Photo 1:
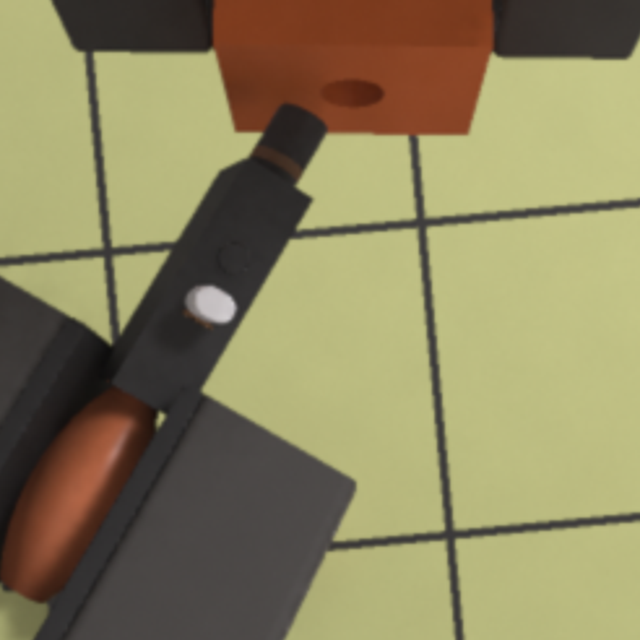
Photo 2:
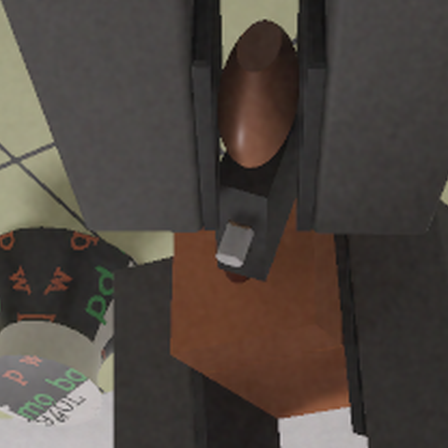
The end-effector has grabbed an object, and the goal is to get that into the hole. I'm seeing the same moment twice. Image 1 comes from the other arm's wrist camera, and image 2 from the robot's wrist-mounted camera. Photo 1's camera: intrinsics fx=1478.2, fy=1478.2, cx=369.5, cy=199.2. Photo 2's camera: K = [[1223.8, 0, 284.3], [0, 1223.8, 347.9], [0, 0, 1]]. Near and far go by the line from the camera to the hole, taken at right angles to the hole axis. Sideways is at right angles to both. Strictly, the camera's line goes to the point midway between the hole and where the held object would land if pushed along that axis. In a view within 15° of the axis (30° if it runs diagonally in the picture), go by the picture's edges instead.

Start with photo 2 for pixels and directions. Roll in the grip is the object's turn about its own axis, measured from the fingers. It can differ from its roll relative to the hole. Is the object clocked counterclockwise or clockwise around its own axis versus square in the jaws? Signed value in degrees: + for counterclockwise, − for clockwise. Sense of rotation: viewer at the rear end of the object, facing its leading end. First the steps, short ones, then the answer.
Across its leading end, its midline runs from (240, 250) to (274, 260)
Square in the fingers, that would run from (239, 255) to (274, 255)
So it's rolled about 18° clockwise
=> -18

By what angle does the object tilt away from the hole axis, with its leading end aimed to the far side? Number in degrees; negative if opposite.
20

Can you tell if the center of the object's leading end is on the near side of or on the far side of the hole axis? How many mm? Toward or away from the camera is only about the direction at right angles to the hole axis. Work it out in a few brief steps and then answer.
Photo 2: leading end at (257, 255), hole at (241, 257)
Photo 1: leading end at (304, 117), hole at (352, 93)
Let g be the gap along the axis, d the offset away from photo 2's camera, and s the offset downward in photo 2
s ≈ -1.2 mm
In photo 2 it looks -1.1 mm out along the axis: 0.62 g + 0.78 d + 0.01 s = -1.1
In photo 1 it looks 1.5 mm out along the axis: 0.95 g + 0.22 d - 0.22 s = 1.5
Solving: g = 2.0 mm, d = -3.0 mm
=> 3.0 mm to the near side

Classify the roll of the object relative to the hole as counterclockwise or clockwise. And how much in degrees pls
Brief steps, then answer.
Across its leading end, its midline runs from (240, 250) to (274, 260)
Matched to the hole, that would run from (239, 255) to (274, 255)
So it's rolled about 18° clockwise
=> 18° clockwise

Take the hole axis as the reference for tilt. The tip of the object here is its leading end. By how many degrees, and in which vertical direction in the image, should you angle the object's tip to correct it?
21° up

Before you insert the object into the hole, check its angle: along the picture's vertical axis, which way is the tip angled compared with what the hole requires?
Down

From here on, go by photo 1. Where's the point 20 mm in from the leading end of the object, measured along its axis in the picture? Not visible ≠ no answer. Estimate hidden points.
(136, 397)

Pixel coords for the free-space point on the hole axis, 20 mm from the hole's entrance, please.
(348, 408)

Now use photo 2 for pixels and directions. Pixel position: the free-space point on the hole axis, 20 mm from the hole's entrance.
(127, 168)

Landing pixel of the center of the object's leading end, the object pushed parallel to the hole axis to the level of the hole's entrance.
(267, 263)

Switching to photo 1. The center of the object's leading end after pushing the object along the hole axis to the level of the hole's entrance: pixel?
(304, 86)
